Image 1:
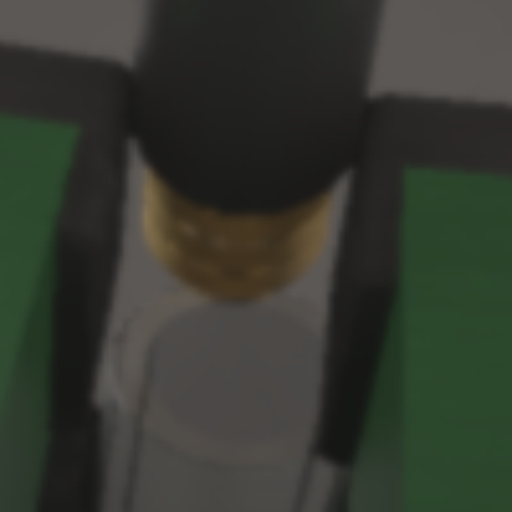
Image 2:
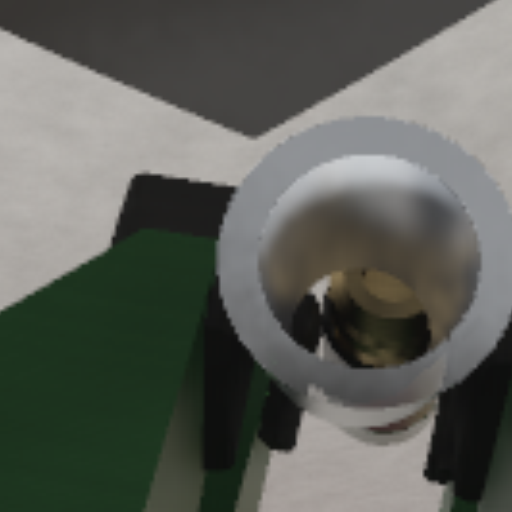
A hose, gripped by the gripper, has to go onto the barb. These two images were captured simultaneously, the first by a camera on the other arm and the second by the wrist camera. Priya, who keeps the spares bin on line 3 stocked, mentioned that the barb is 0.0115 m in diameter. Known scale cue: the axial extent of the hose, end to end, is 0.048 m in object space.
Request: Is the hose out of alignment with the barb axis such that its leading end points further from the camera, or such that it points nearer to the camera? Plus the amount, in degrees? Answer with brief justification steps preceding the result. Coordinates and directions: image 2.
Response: Leading end at (360, 335)
30 mm back along its center line: (365, 297)
If it were straight, that would be at (364, 216)
The difference has a component of 78.4 px nearer to the camera
At about 14.03 px/mm, that's 78.4 / 14.03 = 5.6 mm
Its rear end leans asin(5.6 / 30) = 11° that way, so its leading end points further from the camera
Final answer: 11° further
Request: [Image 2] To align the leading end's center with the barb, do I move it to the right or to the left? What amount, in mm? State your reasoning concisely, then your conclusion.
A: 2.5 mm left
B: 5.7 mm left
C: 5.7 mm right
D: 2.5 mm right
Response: Leading end at (360, 335), barb at (394, 271)
Gap along the axis ≈ 3.1 mm
Pushed straight on, it lands at (360, 344)
Its miss has a component of 28.7 px to the left
Scale that way ≈ 11.45 px/mm
Offset = 28.7 / 11.45 = 2.5 mm
Final answer: D
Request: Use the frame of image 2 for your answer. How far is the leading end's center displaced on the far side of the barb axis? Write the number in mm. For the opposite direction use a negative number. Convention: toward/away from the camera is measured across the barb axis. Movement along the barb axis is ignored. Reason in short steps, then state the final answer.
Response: Image 2: leading end at (360, 335), barb at (394, 271)
Image 1: leading end at (240, 369), barb at (232, 246)
Let g be the gap along the axis, d the offset away from image 2's camera, and s the offset to the right in image 2
s ≈ -2.5 mm
In image 2 it looks -5.8 mm out along the axis: 0.31 g + 0.95 d + 0.03 s = -5.8
In image 1 it looks 7.9 mm out along the axis: 0.54 g - 0.83 d - 0.13 s = 7.9
Solving: g = 3.2 mm, d = -7.1 mm
Final answer: -7.1
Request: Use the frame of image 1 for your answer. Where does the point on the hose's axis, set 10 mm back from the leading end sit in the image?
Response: (222, 460)
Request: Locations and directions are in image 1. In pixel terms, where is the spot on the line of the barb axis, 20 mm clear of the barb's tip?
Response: (215, 390)
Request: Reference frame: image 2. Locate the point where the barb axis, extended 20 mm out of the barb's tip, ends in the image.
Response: (401, 191)
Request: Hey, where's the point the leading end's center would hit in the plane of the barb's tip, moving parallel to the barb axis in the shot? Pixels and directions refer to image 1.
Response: (243, 346)
